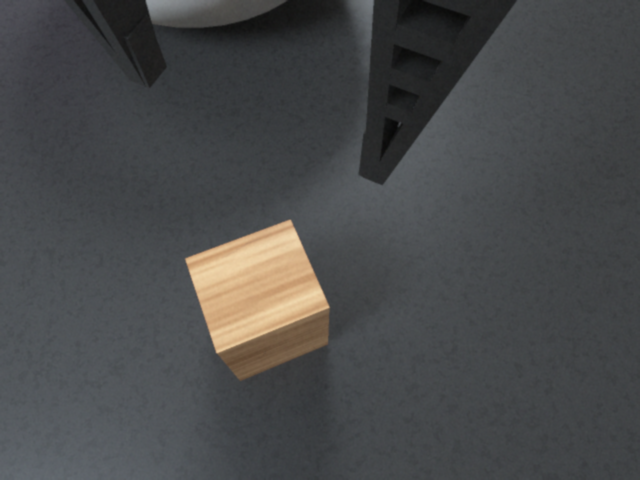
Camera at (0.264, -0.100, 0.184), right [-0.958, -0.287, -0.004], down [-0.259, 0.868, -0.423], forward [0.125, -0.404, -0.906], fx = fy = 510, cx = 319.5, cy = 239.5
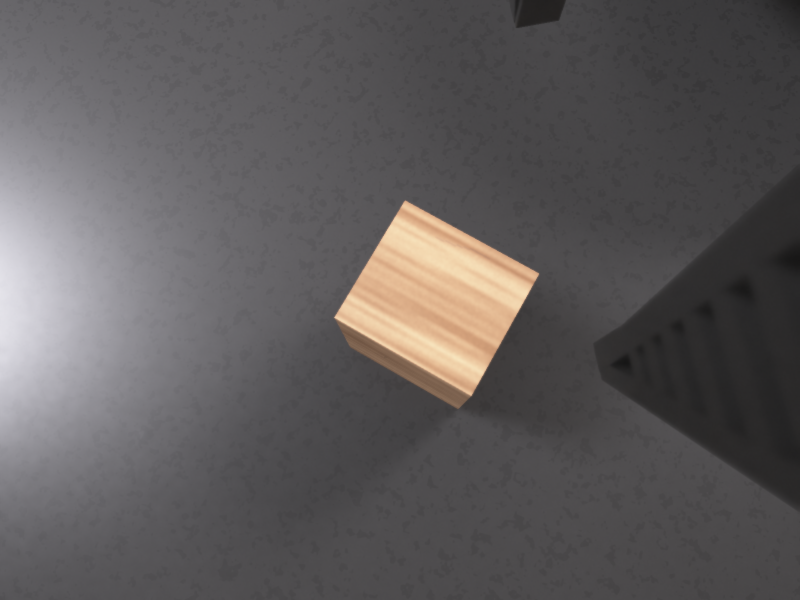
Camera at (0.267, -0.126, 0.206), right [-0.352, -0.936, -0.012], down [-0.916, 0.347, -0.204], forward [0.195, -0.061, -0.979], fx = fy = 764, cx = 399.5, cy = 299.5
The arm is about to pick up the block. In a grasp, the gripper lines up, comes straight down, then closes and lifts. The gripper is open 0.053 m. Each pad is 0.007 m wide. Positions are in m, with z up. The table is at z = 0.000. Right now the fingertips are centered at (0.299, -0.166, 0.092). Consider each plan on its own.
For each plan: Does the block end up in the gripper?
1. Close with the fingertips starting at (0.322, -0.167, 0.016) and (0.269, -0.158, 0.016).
No.
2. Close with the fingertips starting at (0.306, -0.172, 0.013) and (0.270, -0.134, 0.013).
Yes.
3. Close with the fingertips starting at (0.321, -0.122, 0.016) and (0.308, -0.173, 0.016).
No.
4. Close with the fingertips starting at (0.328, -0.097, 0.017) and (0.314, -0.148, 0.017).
No.
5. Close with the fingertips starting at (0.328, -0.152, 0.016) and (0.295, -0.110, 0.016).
Yes.
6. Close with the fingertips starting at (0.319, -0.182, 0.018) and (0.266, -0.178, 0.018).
No.
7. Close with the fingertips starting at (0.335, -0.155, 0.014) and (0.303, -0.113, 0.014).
No.
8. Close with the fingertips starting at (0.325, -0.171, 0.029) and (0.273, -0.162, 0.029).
No.
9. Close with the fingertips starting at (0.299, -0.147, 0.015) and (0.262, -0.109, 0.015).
No.
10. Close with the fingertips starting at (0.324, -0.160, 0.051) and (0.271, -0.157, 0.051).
No.
